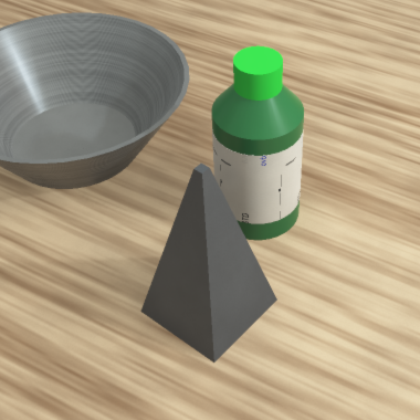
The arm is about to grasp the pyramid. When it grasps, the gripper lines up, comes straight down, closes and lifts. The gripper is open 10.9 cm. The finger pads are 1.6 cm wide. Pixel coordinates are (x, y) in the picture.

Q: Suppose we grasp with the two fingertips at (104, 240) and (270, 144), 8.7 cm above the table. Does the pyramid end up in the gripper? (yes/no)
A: yes
